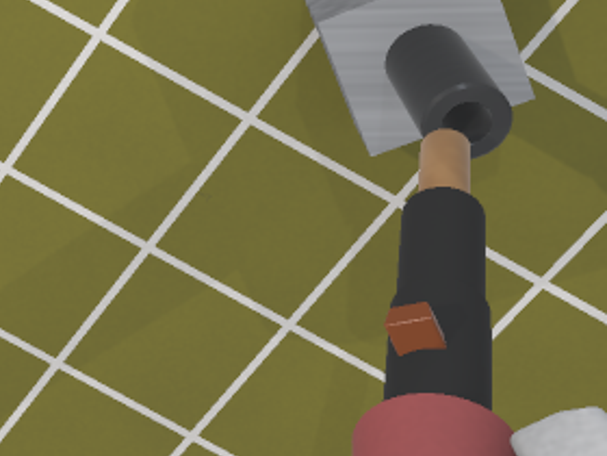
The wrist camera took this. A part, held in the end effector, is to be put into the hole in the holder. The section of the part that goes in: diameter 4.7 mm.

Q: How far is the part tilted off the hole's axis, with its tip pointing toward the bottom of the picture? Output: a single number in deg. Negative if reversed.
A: -10
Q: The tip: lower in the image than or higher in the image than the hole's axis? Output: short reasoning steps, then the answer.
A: Tip at (445, 147), hole at (467, 123)
Gap along the axis ≈ 4.1 mm
Pushed straight in, it lands at (435, 130)
Its miss has a component of 9.0 px toward the bottom of the picture
Scale that way ≈ 8.91 px/mm
Offset = 9.0 / 8.91 = 1.0 mm
Answer: Lower
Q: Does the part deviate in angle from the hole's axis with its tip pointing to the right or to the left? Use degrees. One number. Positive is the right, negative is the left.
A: 12
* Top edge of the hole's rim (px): (472, 102)
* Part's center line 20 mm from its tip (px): (441, 267)
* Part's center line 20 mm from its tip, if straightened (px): (502, 241)
